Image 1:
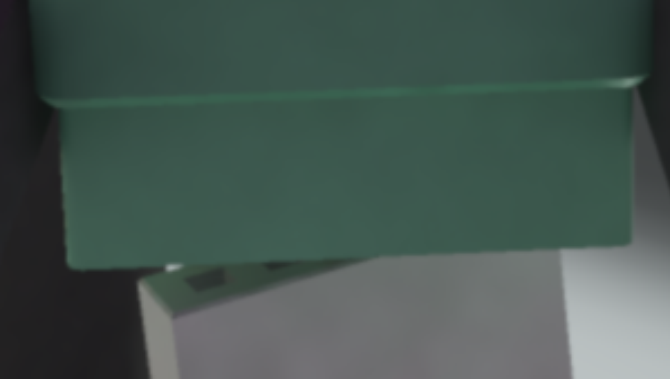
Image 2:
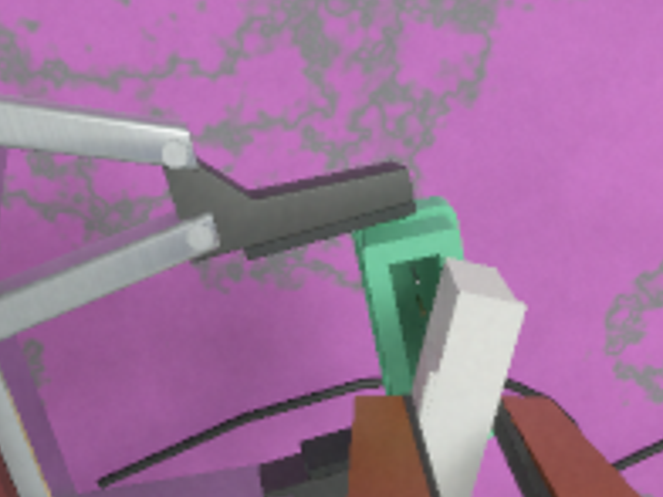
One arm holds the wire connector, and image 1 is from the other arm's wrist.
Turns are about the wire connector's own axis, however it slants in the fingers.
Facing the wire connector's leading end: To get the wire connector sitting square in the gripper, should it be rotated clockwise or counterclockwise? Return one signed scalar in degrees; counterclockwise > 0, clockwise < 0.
-11
